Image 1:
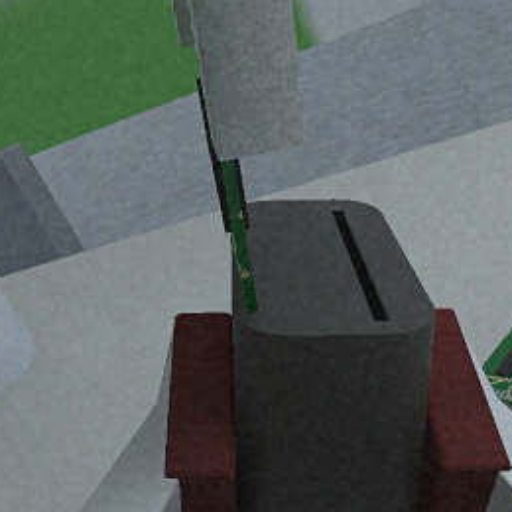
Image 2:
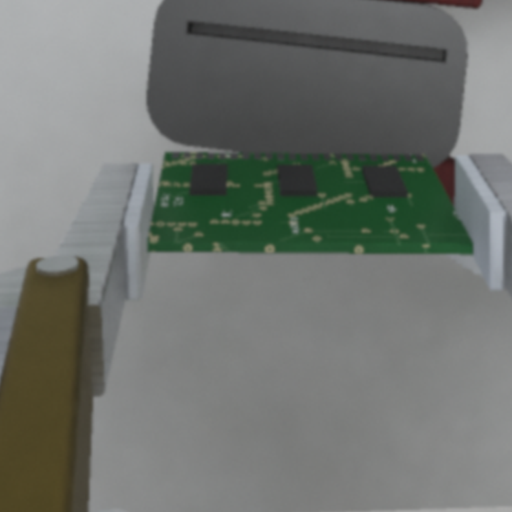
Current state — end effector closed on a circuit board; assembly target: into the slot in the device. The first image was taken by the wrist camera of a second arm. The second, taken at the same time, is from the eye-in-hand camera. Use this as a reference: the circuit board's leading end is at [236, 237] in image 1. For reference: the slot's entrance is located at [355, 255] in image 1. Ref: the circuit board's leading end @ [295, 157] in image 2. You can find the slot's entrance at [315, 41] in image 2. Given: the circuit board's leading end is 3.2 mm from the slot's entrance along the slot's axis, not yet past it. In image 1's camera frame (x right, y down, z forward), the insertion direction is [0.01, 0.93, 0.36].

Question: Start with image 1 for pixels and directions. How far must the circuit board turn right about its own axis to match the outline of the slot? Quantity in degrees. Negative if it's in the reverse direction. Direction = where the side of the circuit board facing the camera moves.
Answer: -5
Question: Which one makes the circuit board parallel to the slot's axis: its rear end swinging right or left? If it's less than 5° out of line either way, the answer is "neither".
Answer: right
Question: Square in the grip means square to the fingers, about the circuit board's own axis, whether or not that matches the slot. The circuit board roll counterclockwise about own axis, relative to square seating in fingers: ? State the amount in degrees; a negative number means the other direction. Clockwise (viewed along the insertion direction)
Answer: -2
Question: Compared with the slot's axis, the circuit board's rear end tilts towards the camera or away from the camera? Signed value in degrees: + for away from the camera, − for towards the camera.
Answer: -8
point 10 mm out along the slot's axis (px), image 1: [358, 199]
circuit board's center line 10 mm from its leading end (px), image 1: [226, 184]
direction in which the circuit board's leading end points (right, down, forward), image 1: [0.14, 0.87, 0.47]
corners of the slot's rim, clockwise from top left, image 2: [188, 21], [446, 50], [444, 61], [187, 33]
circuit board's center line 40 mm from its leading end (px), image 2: [310, 242]
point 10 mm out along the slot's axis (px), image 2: [312, 44]
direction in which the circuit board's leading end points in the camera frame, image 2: [-0.03, -0.15, 0.99]
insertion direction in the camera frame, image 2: [0.08, 0.00, 1.00]
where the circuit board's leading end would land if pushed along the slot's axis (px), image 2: [296, 154]
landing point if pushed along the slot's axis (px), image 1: [236, 254]
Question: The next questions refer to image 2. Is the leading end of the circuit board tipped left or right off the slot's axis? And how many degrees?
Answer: left, 6°
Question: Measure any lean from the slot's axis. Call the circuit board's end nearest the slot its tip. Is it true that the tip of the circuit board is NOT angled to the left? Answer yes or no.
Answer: no
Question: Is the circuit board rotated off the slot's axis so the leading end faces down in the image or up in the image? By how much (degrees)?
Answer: up, 9°
